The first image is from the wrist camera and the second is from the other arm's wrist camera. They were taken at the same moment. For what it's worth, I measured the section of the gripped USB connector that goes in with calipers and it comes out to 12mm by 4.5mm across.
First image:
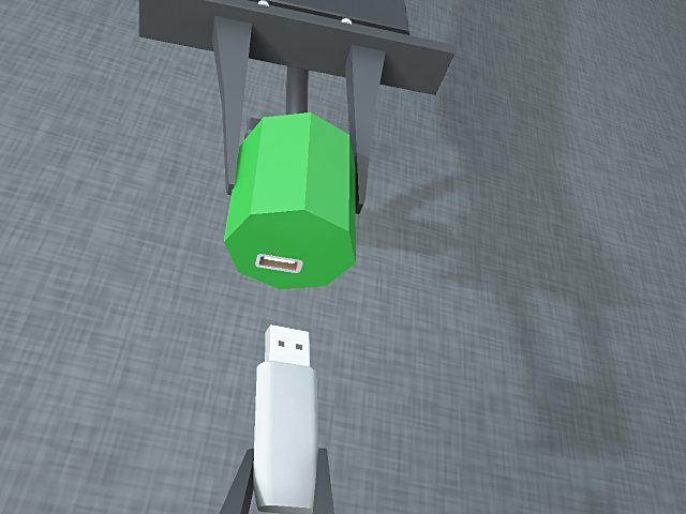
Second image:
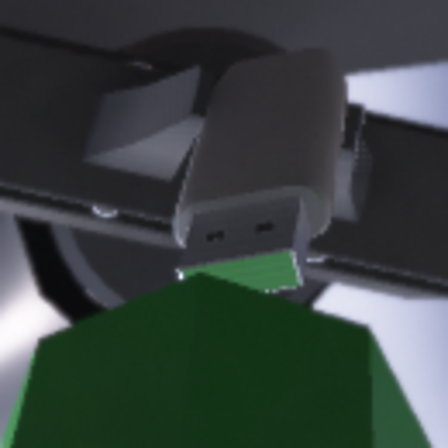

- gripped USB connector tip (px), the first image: (287, 331)
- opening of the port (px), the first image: (279, 263)
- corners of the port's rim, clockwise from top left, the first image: (260, 256), (299, 262), (296, 270), (258, 264)
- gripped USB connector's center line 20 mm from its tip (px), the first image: (287, 395)
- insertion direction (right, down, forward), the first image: [0.01, -0.79, 0.61]
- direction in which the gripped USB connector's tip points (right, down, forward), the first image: [-0.05, -0.80, 0.60]
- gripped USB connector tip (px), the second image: (239, 278)
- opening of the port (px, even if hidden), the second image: (180, 411)
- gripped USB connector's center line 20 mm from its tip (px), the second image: (259, 187)
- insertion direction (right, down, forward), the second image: [0.04, 0.37, -0.93]
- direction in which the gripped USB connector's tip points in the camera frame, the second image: [-0.03, 0.37, -0.93]
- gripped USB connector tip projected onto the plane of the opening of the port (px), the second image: (228, 413)
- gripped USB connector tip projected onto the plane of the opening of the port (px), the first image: (292, 265)
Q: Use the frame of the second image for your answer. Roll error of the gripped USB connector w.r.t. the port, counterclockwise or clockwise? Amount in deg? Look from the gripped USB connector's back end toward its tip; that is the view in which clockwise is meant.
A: 11 degrees clockwise
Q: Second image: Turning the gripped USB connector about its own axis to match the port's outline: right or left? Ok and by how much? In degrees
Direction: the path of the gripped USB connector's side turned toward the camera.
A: 11 degrees right
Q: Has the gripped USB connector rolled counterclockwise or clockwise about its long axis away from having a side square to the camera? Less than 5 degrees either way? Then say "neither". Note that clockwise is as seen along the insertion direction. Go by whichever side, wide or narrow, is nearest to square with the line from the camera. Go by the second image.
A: clockwise
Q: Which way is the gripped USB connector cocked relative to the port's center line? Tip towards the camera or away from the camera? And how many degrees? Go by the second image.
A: 1 degree away
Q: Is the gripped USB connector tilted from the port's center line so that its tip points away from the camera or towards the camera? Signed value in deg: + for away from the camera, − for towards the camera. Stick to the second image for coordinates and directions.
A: 1
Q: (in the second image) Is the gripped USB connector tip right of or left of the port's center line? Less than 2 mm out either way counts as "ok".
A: right
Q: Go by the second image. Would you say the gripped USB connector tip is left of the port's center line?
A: no
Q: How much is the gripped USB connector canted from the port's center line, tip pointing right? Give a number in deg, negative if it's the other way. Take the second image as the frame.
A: -4
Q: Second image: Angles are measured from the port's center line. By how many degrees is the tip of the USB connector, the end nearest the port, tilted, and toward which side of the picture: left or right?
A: 4° to the left
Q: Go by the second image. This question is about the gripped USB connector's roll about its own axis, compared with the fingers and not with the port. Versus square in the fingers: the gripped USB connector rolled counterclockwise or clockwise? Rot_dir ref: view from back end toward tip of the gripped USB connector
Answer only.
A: clockwise
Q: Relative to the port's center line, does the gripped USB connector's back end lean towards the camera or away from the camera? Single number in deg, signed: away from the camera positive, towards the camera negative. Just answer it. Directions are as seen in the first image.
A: 0
